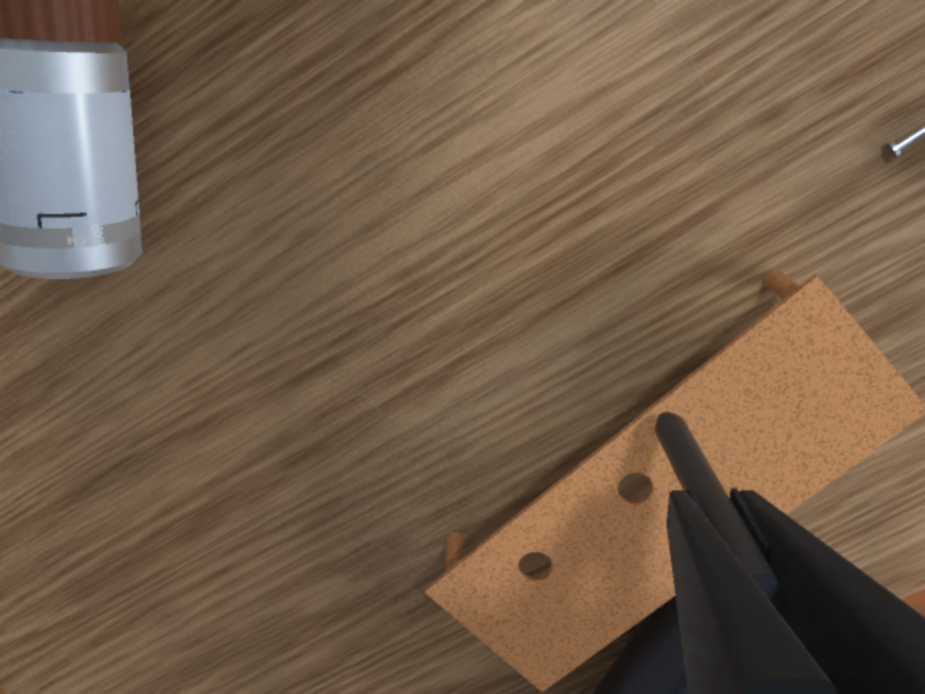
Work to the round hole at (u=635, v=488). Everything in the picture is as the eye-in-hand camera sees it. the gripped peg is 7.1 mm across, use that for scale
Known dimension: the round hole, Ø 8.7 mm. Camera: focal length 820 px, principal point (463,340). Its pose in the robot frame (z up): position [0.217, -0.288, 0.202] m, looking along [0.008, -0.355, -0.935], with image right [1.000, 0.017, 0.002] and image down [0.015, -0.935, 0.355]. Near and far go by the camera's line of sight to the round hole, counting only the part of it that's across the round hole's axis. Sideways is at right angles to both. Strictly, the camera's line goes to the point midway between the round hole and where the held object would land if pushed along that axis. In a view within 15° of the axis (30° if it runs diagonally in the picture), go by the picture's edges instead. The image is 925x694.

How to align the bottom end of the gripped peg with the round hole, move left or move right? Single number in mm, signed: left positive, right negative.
13.3

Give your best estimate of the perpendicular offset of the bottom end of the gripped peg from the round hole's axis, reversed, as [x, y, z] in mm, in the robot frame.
[-3.5, -22.9, 0.0]

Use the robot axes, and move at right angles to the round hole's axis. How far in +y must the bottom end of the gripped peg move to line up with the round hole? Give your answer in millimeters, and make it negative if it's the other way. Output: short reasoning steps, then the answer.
Move right ≈ -13.3 mm, along [0.90, 0.44, 0.00]
Move away from the camera ≈ 19.0 mm, along [0.44, -0.90, 0.00]
y: -13.3 × 0.44 + 19.0 × -0.9 = -23.0 mm
Answer: -23.0

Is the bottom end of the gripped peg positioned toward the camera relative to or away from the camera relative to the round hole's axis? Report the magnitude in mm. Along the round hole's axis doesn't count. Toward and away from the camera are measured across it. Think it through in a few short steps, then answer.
Tip at (666,419), round hole at (635,488)
Gap along the axis ≈ 7.7 mm
Pushed straight in, it lands at (658,405)
Its miss has a component of 68.3 px toward the camera
Scale that way ≈ 3.6 px/mm
Offset = 68.3 / 3.6 = 19.0 mm
Answer: Toward, 19.0 mm

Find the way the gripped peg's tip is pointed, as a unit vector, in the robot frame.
[0.00, -0.01, -1.00]

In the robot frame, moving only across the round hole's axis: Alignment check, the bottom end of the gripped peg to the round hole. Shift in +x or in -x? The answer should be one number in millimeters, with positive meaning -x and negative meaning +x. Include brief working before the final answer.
Move right ≈ -13.3 mm, along [0.90, 0.44, 0.00]
Move away from the camera ≈ 19.0 mm, along [0.44, -0.90, 0.00]
x: -13.3 × 0.9 + 19.0 × 0.44 = -3.6 mm
Answer: 3.6

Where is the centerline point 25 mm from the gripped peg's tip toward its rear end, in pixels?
(695,473)

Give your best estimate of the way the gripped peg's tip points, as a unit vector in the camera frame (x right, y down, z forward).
[0.00, -0.35, 0.94]

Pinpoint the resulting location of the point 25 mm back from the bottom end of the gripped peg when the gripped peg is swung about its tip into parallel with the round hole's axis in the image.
(695,475)

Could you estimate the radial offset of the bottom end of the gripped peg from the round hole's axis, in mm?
23.2 mm
